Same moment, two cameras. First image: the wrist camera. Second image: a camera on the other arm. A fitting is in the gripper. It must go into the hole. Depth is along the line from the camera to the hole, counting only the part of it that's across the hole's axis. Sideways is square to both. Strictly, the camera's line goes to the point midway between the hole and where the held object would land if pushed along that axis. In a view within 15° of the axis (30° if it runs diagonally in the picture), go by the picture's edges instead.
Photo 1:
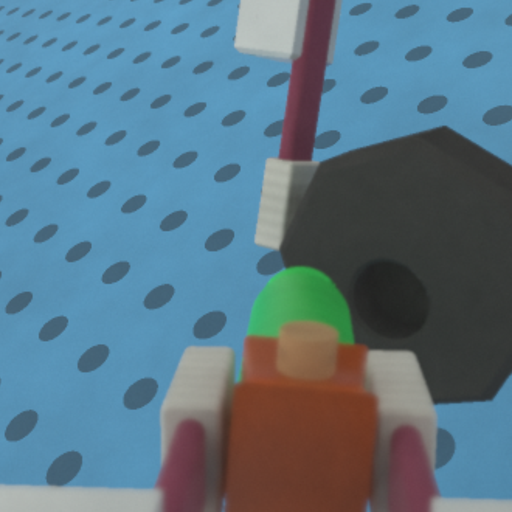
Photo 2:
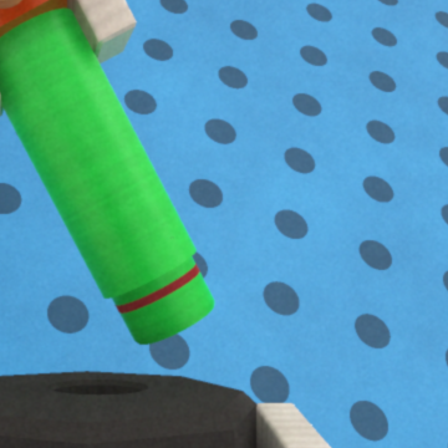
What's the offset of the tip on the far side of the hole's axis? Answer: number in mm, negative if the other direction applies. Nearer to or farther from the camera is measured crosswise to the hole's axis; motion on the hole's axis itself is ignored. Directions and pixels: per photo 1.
9

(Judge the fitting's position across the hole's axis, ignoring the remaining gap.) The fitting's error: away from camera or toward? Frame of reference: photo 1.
Away from the camera.

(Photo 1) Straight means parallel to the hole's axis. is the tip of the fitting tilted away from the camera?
yes
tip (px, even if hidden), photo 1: (300, 305)
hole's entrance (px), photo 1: (388, 301)
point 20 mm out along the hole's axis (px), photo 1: (340, 340)
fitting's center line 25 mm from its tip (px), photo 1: (299, 354)
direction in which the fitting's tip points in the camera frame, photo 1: [0.03, -0.18, 0.98]
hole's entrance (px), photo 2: (97, 386)
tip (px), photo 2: (175, 323)
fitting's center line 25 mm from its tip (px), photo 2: (104, 188)
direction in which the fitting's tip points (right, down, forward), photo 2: [0.47, 0.88, 0.10]
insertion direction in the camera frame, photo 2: [0.00, 1.00, 0.00]
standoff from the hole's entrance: 10 mm
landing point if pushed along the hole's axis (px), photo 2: (175, 386)
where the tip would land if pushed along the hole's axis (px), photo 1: (326, 287)

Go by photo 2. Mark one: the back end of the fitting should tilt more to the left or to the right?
right

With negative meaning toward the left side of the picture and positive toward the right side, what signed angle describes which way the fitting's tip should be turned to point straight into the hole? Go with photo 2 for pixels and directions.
-27.5°
